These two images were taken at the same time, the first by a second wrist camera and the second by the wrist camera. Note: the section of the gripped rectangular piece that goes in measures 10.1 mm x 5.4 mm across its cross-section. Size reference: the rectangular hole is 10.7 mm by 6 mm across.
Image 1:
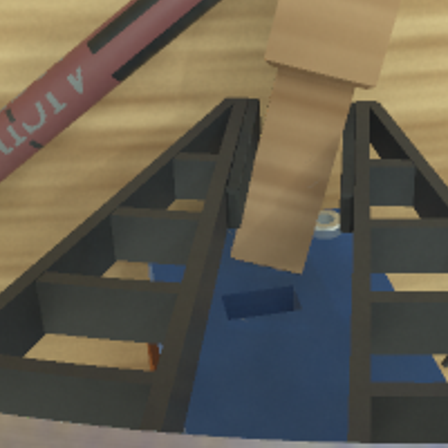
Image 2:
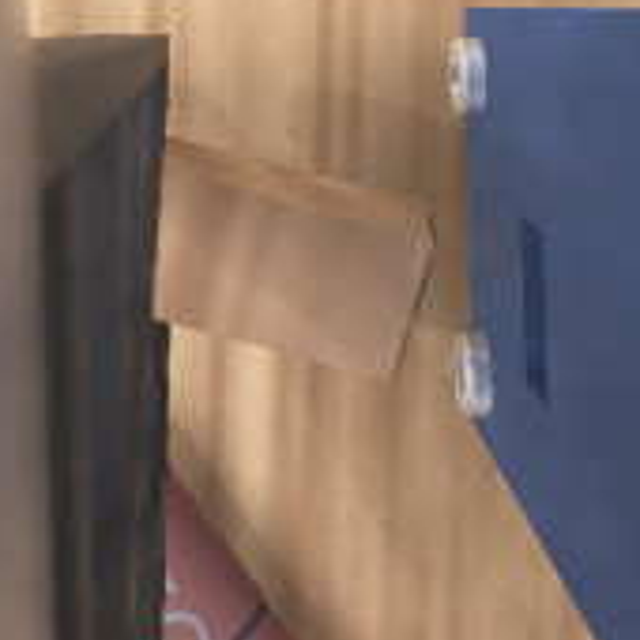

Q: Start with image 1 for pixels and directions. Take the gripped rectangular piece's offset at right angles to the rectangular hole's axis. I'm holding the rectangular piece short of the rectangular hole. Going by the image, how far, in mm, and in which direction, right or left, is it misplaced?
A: 1.0 mm, right
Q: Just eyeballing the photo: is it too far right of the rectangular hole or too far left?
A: It's too far right.
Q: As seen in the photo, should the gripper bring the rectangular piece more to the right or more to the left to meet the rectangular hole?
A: It should bring it more to the left.
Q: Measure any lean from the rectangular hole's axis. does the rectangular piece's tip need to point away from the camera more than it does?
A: yes
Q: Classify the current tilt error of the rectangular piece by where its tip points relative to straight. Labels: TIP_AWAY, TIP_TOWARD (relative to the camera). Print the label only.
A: TIP_TOWARD
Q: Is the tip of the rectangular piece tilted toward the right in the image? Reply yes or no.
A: no
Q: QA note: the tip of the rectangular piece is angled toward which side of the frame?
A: Left
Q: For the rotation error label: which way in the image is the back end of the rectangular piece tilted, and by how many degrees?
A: Right, 14.1°
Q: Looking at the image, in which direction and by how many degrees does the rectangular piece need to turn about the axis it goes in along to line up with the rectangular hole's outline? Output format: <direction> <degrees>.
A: counterclockwise 17.3
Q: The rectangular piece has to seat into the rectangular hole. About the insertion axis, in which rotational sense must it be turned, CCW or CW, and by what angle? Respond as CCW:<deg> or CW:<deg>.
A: CCW:17.3
